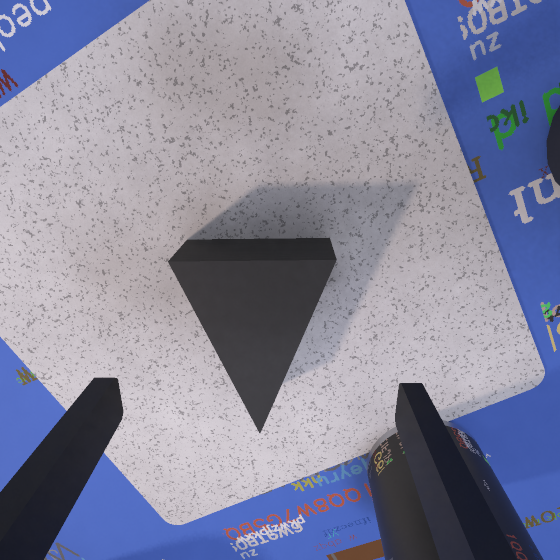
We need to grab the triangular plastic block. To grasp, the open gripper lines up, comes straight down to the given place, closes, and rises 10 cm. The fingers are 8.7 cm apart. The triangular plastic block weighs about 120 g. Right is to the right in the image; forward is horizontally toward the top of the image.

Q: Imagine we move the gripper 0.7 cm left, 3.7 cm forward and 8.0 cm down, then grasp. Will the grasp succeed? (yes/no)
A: no
